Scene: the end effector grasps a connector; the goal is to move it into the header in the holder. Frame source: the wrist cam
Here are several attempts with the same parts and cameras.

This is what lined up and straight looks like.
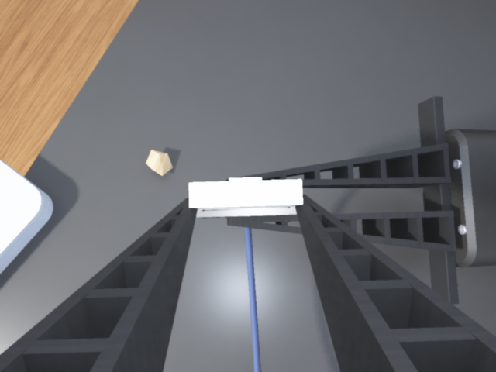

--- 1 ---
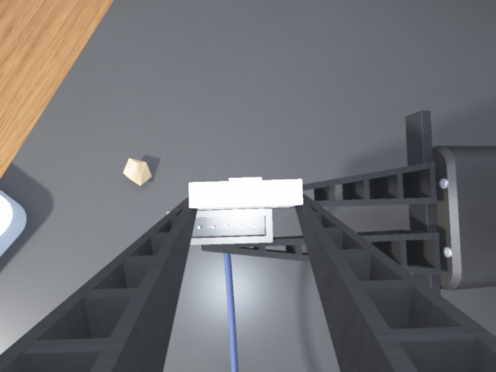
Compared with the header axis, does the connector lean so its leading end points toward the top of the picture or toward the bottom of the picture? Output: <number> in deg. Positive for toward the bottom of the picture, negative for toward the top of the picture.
2
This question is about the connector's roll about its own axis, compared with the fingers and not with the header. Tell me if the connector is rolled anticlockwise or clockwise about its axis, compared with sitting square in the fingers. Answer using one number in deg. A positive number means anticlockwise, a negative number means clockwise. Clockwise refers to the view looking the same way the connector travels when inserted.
0
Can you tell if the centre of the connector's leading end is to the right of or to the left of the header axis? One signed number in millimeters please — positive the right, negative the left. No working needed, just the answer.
11.1
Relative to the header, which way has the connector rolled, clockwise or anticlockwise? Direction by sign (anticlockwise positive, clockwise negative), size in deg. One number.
0
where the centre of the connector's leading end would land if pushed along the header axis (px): [245, 198]
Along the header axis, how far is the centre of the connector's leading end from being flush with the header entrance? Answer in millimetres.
Hard to tell from nearly end-on: roughly 0 to 12 mm. A side view would help.

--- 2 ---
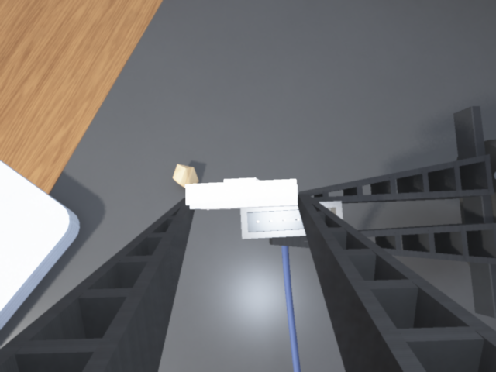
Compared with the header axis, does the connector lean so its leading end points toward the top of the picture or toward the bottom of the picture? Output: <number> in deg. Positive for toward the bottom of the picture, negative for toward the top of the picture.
-1
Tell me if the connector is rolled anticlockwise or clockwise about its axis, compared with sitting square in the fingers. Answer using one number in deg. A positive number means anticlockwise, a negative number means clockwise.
0
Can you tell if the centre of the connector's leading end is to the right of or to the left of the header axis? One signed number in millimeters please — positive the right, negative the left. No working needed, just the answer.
-17.7
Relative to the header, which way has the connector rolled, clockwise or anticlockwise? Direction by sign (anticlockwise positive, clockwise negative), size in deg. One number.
-1
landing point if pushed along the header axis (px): [251, 198]
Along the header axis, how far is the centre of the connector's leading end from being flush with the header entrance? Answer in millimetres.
Hard to tell from nearly end-on: roughly 0 to 19 mm. A side view would help.

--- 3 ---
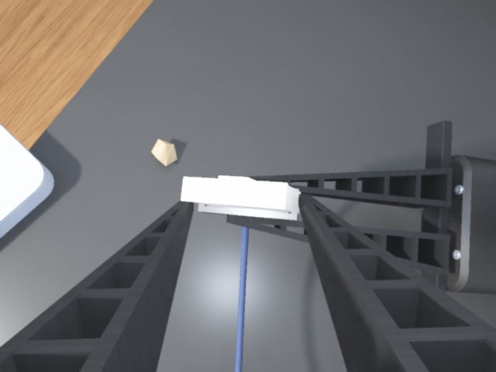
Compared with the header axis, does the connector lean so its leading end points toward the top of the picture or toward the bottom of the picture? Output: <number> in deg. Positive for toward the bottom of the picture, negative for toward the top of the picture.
2
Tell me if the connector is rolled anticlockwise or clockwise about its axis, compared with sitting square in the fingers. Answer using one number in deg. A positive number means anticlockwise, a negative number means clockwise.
-8
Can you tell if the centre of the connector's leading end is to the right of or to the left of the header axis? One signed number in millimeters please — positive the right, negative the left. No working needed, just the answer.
2.4
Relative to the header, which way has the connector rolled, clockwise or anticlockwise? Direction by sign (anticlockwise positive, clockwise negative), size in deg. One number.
-1
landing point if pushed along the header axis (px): [254, 200]
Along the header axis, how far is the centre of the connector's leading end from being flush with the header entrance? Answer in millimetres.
Hard to tell from nearly end-on: roughly 5 to 24 mm. A side view would help.

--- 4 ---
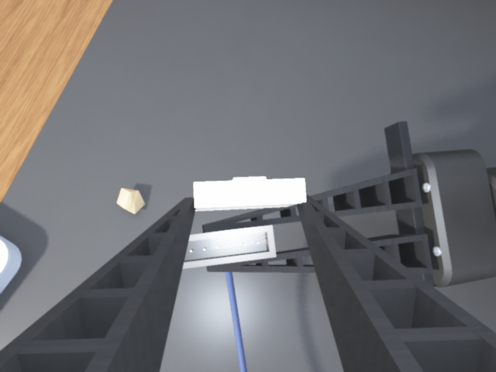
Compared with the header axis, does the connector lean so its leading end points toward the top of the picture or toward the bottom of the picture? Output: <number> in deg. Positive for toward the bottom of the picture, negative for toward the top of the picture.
1
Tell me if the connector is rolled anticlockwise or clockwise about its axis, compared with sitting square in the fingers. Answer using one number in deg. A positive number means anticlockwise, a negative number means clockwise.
1
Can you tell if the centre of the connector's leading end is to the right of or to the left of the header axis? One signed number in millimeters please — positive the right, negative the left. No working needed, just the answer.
6.8
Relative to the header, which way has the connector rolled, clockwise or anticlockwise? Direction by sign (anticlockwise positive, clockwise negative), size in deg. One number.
-4
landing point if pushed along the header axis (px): [240, 200]
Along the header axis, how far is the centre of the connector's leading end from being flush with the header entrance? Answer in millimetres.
Hard to tell from nearly end-on: roughly 3 to 22 mm. A side view would help.

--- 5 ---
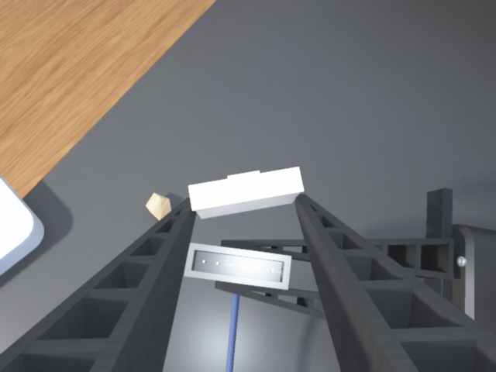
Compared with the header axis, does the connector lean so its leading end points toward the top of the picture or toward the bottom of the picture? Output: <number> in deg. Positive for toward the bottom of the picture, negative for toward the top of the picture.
0
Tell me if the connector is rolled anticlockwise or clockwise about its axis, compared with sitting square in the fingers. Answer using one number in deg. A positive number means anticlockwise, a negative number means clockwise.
8
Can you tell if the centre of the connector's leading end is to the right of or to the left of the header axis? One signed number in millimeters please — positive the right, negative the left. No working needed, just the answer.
3.0
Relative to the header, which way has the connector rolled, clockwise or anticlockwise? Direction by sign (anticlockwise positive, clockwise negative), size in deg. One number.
18
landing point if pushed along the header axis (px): [245, 204]
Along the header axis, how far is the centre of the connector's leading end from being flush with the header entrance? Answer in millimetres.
Hard to tell from nearly end-on: roughly 1 to 20 mm. A side view would help.

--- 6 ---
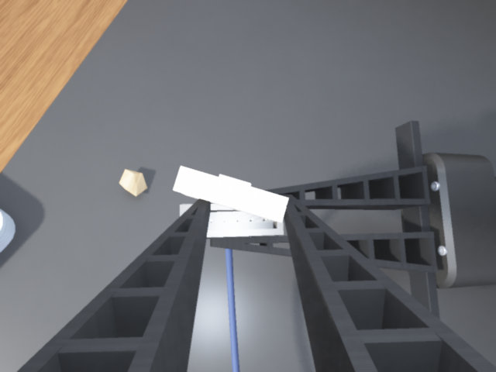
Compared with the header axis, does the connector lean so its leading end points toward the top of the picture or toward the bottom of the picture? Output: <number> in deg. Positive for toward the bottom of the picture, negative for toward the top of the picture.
-4
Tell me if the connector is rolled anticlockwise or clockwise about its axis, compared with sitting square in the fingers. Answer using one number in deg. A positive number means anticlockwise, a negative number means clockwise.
-18
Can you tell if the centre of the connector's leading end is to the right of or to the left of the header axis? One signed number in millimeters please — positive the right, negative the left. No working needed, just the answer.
0.3
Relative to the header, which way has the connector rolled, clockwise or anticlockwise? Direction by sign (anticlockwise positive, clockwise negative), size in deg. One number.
-18
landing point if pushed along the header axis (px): [232, 200]
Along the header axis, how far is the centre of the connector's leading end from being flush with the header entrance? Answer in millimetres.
Hard to tell from nearly end-on: roughly 0 to 16 mm. A side view would help.

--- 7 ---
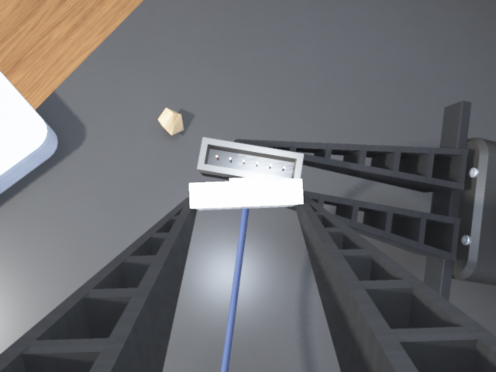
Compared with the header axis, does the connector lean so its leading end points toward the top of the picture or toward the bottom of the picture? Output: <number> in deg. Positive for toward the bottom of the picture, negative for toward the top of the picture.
0
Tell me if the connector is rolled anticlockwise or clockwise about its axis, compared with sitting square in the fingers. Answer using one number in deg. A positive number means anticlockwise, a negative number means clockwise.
1
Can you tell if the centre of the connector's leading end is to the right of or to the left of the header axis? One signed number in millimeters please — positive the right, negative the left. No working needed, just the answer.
-2.3
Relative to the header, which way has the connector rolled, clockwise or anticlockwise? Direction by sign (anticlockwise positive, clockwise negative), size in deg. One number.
12
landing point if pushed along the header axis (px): [245, 198]
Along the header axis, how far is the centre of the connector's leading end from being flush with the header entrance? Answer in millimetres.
Hard to tell from nearly end-on: roughly 0 to 13 mm. A side view would help.
